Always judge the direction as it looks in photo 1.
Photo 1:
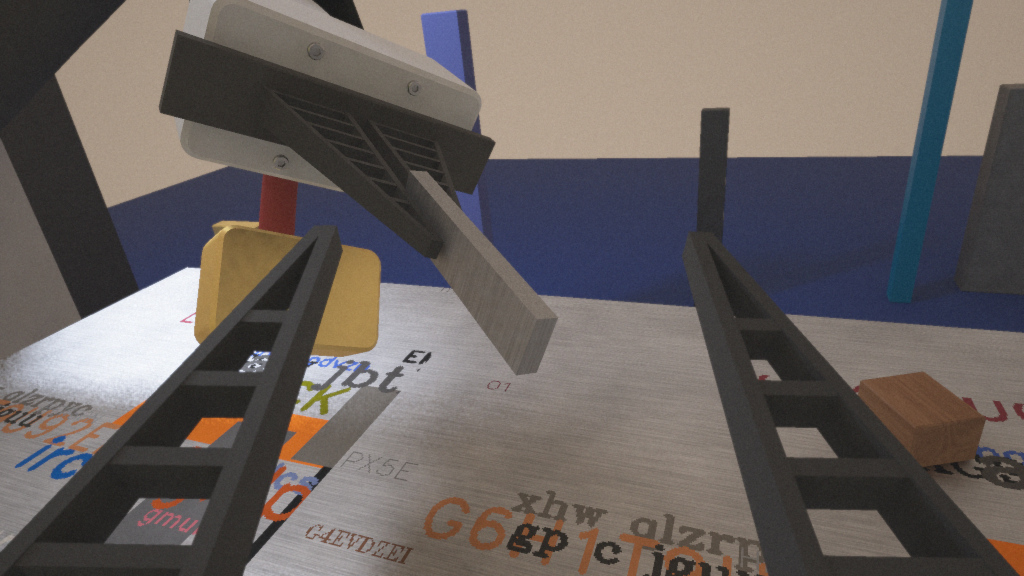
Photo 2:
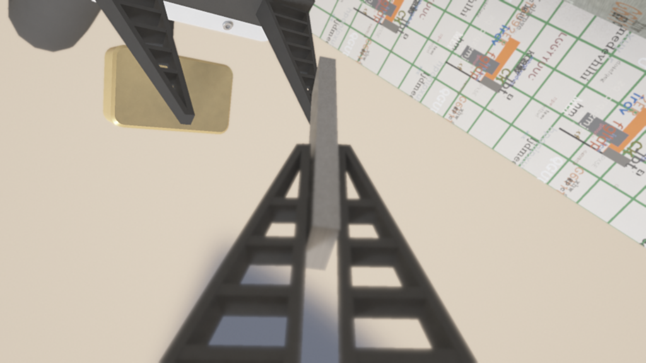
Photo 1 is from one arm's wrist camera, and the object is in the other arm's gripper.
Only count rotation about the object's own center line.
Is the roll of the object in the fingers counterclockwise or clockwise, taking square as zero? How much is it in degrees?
counterclockwise, 10°
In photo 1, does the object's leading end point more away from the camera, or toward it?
toward
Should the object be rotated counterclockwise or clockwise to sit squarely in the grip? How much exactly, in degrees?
clockwise, 10°
